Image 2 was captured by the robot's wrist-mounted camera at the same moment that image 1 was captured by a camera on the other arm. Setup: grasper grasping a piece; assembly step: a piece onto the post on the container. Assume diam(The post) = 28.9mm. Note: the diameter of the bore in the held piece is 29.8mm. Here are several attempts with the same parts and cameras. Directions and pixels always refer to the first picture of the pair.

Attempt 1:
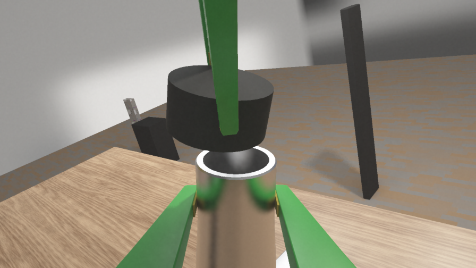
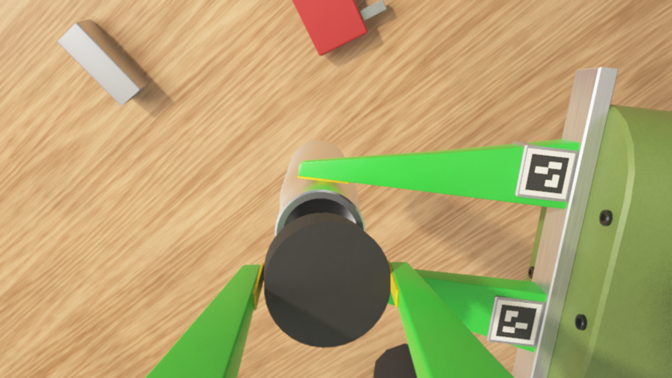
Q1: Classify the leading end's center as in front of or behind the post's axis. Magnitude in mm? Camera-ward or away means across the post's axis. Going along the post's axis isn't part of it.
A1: 0.7 mm in front

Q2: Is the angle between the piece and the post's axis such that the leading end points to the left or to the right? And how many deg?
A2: 7° left
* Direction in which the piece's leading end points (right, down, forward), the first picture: [-0.13, 0.89, 0.44]

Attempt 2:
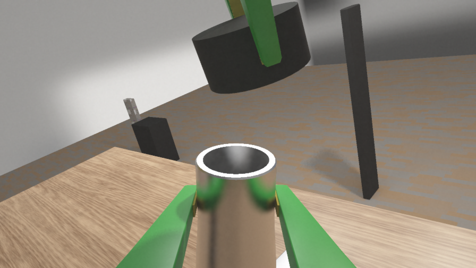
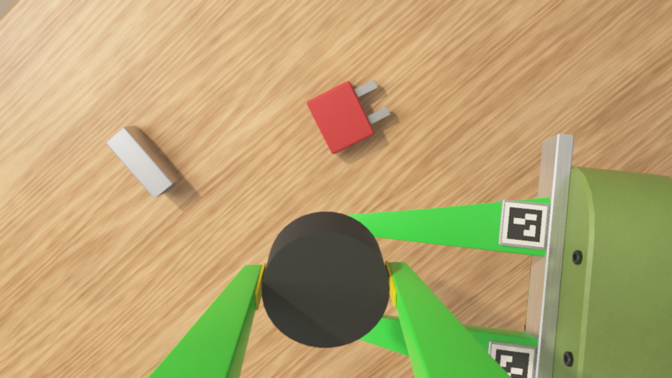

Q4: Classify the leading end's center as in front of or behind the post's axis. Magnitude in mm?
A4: 0.8 mm behind

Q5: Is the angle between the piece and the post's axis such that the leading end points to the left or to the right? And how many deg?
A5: 18° right
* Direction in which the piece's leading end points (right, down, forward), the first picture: [0.31, 0.86, 0.40]

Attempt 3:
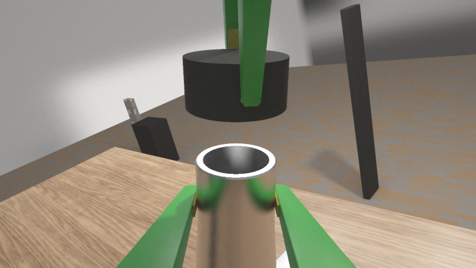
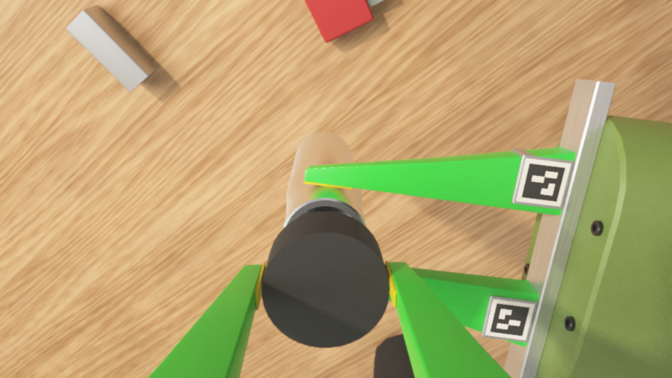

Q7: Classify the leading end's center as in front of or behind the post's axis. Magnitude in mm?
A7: 0.0 mm

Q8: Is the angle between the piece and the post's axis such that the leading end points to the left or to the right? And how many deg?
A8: 0°
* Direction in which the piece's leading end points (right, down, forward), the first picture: [0.00, 0.93, 0.36]

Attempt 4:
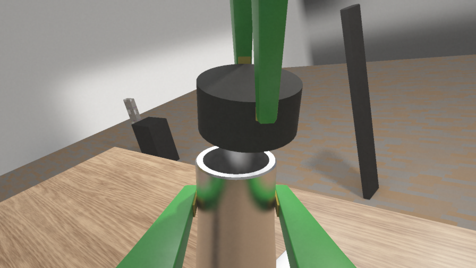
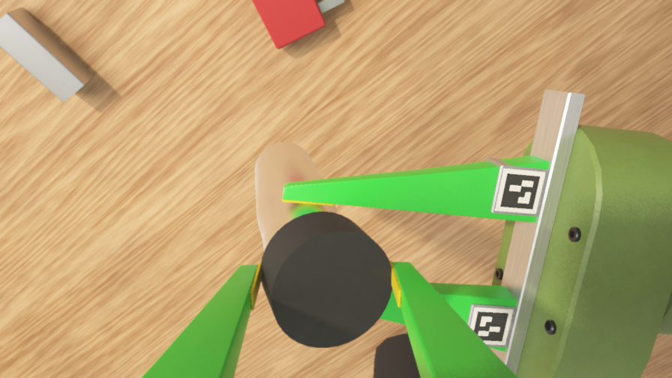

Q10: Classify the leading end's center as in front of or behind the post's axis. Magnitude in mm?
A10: 0.0 mm

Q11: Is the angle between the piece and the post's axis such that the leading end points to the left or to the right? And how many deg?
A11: 1° left
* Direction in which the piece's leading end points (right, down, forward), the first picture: [-0.02, 0.87, 0.49]

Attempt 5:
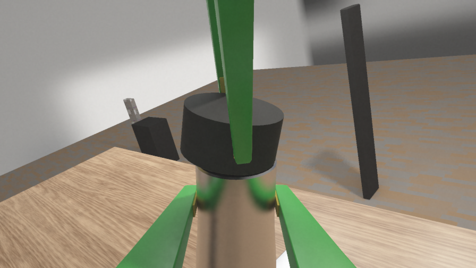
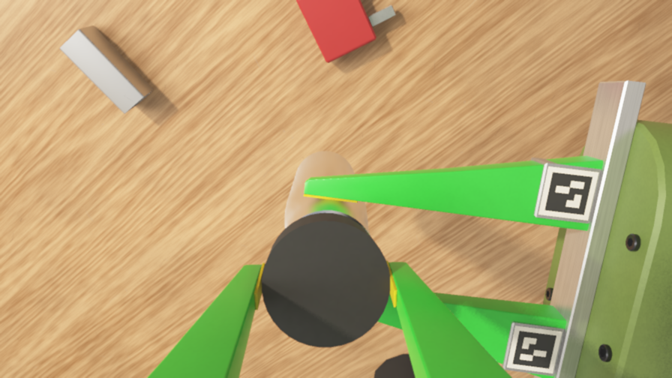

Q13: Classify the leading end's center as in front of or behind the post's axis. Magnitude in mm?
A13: 0.5 mm behind

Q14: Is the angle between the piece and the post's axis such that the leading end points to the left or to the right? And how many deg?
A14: 8° left
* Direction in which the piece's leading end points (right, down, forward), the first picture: [-0.14, 0.92, 0.37]
